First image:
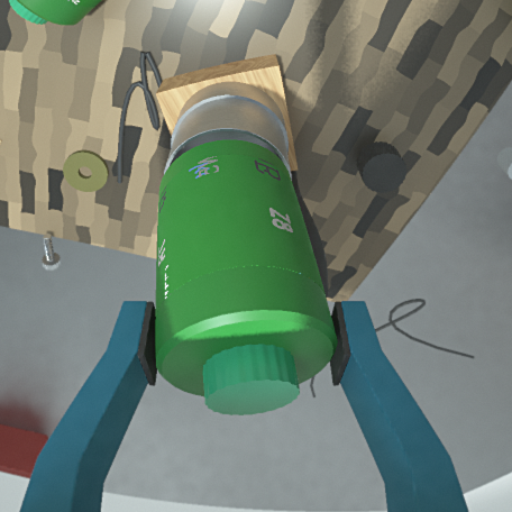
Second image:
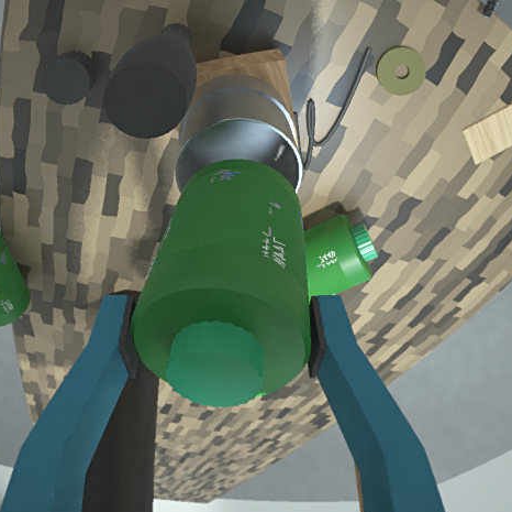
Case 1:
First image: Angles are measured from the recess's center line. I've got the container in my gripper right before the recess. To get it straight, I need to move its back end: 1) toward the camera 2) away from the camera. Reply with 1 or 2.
1
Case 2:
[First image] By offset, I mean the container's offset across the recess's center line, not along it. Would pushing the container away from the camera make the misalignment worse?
No
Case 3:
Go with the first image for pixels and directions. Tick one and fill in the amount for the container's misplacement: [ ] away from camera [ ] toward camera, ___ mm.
Toward camera, 9.7 mm
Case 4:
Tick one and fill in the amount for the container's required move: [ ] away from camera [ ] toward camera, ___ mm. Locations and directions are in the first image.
Away from camera, 9.7 mm
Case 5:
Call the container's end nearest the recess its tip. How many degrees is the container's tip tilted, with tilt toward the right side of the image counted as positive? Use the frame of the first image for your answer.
-7°
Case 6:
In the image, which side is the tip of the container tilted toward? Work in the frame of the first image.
Left
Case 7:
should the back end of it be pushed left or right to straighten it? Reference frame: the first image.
left
